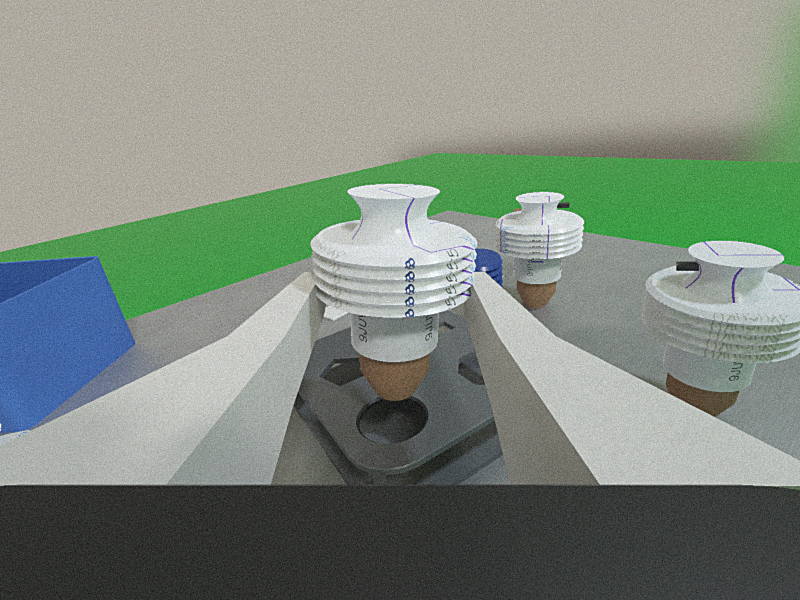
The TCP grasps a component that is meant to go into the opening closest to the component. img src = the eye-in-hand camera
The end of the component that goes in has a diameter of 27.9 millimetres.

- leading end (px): [394, 388]
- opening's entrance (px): [392, 416]
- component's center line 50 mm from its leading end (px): [394, 273]
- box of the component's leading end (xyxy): [375, 377, 414, 400]
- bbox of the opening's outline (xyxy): [358, 395, 426, 441]
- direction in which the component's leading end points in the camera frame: [0.00, 0.92, 0.40]
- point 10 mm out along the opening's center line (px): [389, 398]
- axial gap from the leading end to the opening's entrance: 16.9 mm
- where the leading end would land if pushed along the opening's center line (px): [399, 420]

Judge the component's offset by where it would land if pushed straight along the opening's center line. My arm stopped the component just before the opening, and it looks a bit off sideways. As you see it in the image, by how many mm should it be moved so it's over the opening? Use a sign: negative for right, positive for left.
+2.8 mm

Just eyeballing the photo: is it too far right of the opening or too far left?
It's too far right.

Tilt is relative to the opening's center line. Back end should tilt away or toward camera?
toward

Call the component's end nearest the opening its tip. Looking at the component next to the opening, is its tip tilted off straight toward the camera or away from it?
Its tip is tilted off toward the camera.

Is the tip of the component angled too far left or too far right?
Too far left

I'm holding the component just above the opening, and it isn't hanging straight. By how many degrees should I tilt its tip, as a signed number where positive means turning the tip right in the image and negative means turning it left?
6°

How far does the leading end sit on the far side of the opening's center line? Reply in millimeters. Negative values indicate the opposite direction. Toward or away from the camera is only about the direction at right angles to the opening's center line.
-2.9

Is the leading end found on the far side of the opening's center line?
no
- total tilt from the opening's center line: 6 degrees
